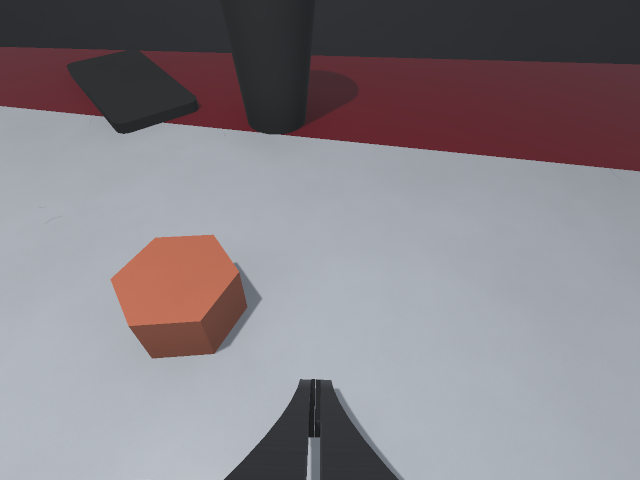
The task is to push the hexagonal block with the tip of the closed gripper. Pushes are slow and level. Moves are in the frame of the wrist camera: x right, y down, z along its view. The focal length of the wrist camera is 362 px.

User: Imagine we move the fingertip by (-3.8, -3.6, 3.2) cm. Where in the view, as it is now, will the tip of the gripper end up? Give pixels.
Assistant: (236, 282)

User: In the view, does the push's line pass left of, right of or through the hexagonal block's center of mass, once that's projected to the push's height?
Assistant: Right of it

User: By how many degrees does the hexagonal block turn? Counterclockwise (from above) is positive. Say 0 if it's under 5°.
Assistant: 21
